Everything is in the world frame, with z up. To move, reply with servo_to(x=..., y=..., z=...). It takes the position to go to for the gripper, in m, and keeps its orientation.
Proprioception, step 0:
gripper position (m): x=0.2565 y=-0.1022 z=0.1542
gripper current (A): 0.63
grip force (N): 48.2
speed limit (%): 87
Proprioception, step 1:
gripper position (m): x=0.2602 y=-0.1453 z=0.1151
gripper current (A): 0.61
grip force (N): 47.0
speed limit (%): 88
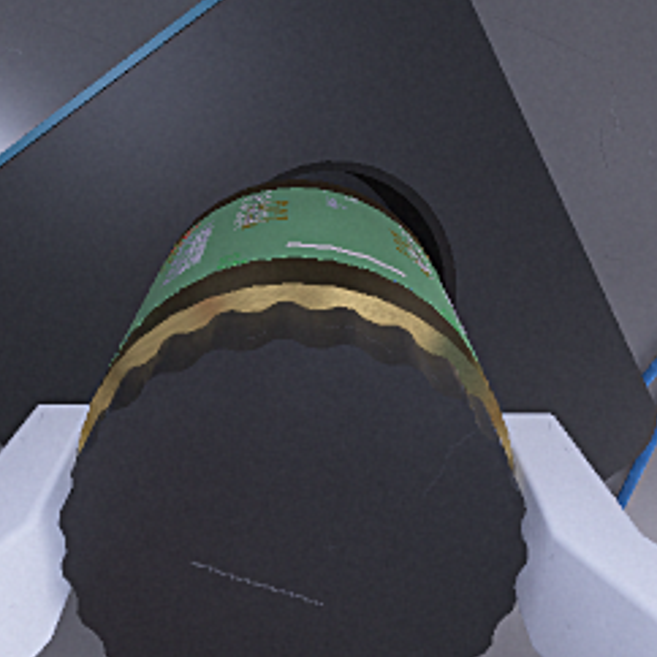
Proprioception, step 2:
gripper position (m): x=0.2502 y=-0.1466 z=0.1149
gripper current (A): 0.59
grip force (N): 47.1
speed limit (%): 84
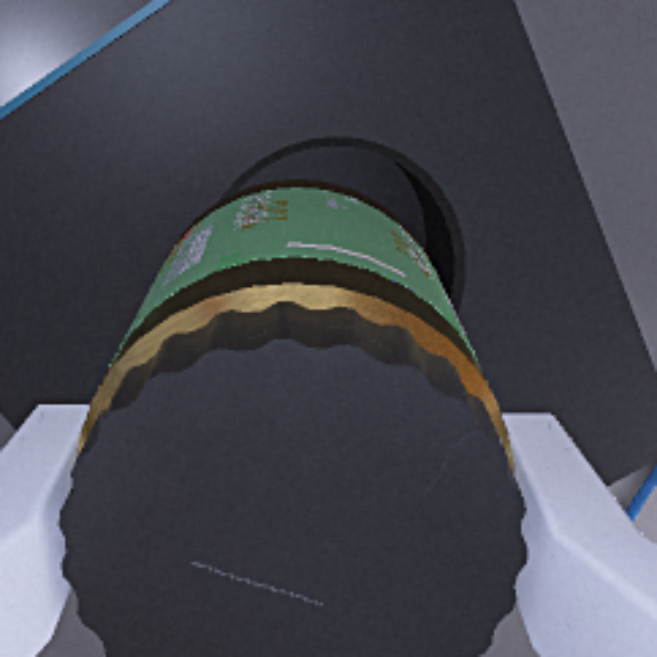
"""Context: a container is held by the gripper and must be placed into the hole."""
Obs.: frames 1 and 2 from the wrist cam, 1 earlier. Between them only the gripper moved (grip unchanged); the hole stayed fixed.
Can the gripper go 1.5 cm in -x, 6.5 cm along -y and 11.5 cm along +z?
servo_to(x=0.2352, y=-0.2116, z=0.2299)
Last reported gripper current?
0.59 A
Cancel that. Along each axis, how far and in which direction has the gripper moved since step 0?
x=-0.0063 y=-0.0444 z=-0.0393
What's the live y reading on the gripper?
-0.1466
